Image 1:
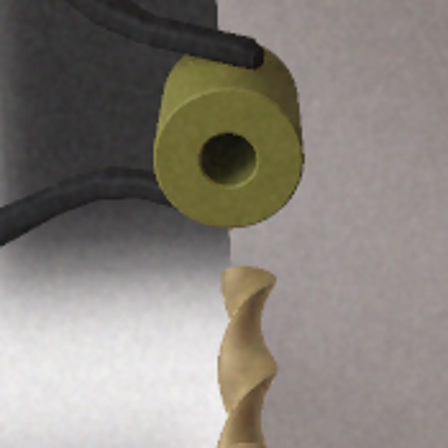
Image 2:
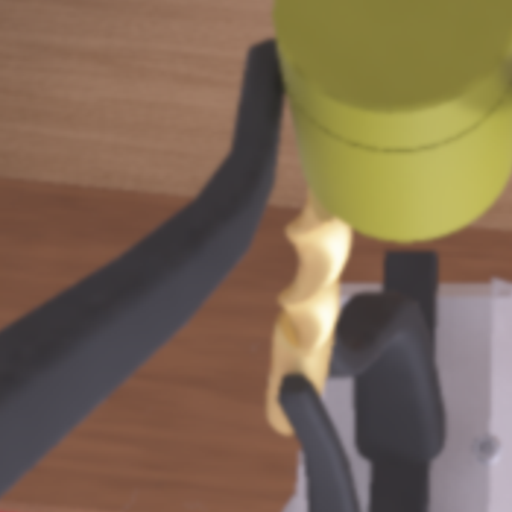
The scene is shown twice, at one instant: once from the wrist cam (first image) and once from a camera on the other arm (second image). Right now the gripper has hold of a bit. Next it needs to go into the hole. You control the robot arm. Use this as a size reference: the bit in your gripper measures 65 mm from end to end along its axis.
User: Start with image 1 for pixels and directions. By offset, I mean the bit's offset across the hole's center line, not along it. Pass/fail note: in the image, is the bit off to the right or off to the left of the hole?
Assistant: Off to the right
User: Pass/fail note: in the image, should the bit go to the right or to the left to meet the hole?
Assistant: To the left
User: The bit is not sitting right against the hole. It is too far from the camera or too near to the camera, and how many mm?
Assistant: Too far from the camera, by 9.6 mm.
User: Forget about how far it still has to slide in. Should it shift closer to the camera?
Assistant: Yes
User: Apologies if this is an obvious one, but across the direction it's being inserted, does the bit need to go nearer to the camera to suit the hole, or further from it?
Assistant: nearer
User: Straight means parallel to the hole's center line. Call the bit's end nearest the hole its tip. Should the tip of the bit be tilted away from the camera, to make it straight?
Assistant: Yes
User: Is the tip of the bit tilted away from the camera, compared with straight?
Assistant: No
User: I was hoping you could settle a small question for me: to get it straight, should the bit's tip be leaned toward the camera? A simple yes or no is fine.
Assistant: No
